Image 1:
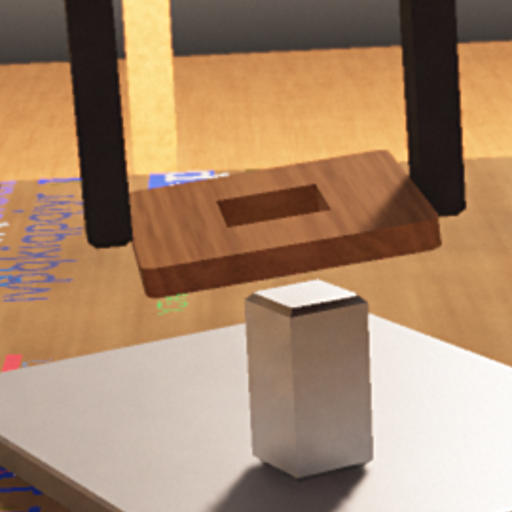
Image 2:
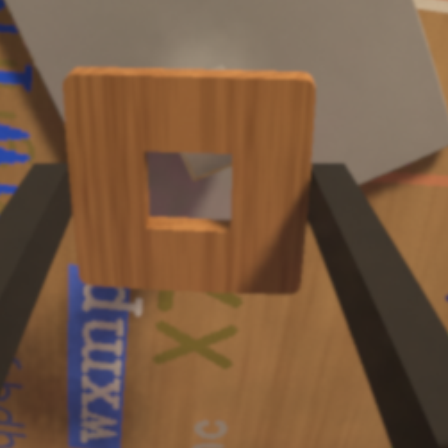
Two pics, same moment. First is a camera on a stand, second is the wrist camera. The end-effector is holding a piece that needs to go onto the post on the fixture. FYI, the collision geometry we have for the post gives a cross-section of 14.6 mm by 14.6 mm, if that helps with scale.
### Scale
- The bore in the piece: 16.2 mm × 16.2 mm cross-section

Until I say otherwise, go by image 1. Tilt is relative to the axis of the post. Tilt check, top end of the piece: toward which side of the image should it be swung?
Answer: Right

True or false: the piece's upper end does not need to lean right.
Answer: false

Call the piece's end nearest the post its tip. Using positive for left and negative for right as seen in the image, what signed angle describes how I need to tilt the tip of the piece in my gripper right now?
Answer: 5°

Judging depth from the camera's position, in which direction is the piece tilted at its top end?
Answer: Toward the camera's position

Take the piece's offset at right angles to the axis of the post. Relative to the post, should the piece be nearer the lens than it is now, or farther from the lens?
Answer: Farther

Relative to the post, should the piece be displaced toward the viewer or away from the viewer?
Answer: Away from the viewer

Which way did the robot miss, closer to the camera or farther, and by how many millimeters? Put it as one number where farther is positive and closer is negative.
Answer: -5 mm

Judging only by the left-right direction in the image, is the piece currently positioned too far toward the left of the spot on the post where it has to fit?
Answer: Yes

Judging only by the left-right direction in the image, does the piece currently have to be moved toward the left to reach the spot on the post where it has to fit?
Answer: No

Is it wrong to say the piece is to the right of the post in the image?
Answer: Yes
